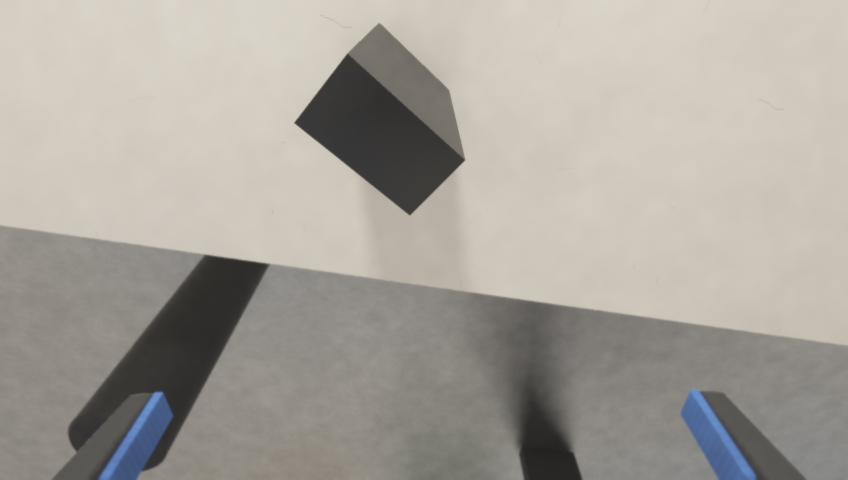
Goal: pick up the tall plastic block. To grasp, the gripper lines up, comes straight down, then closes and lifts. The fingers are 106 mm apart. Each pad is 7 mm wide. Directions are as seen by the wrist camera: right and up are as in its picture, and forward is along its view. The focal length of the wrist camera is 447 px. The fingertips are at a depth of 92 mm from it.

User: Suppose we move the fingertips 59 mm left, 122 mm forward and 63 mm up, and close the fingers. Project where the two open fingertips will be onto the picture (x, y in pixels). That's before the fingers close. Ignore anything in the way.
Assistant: [190, 177] and [412, 176]

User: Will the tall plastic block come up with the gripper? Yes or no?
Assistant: No

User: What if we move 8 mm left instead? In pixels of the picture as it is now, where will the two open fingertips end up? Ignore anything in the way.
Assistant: [131, 403] and [646, 400]

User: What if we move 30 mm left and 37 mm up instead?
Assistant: [21, 222] and [536, 219]
